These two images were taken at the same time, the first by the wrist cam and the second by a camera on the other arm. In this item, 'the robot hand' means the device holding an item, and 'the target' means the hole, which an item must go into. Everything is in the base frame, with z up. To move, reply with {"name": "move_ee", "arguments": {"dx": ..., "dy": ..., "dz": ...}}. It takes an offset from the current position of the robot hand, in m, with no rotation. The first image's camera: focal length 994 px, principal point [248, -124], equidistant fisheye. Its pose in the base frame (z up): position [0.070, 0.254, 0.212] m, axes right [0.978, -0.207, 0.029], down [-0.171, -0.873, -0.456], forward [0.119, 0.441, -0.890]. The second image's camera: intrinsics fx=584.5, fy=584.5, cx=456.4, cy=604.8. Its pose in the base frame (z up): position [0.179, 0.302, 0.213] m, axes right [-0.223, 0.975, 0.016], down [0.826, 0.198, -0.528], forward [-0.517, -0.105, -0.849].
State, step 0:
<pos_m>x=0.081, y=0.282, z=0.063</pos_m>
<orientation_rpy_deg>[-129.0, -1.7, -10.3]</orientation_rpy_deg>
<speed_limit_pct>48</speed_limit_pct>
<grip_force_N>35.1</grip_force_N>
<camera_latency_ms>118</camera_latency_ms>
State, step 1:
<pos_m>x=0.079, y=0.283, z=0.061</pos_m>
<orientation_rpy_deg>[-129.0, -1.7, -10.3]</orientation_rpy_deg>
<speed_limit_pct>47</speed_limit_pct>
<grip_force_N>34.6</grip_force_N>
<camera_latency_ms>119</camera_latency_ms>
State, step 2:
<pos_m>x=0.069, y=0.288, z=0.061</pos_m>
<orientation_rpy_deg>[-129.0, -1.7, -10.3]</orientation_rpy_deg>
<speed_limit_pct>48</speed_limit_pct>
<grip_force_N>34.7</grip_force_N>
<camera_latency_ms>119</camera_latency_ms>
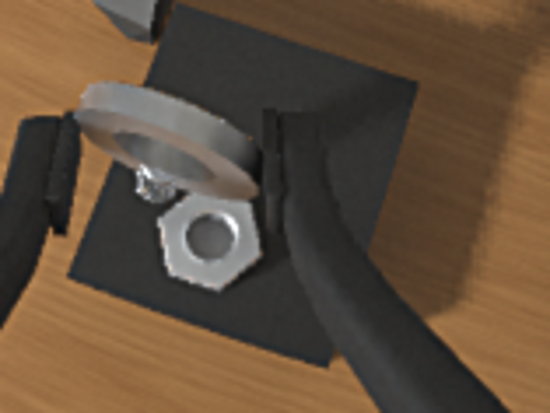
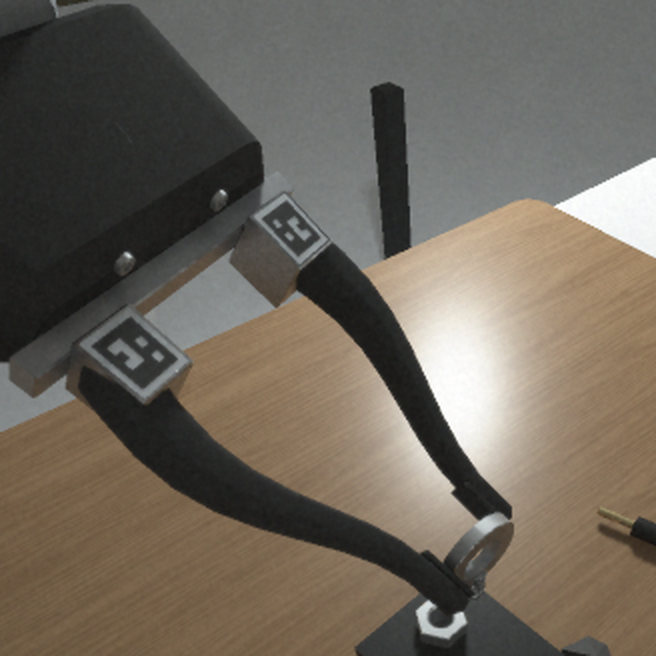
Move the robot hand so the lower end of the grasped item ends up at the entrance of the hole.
{"name": "move_ee", "arguments": {"dx": 0.007, "dy": -0.010, "dz": -0.011}}
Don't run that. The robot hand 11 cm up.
{"name": "move_ee", "arguments": {"dx": 0.000, "dy": 0.000, "dz": 0.110}}
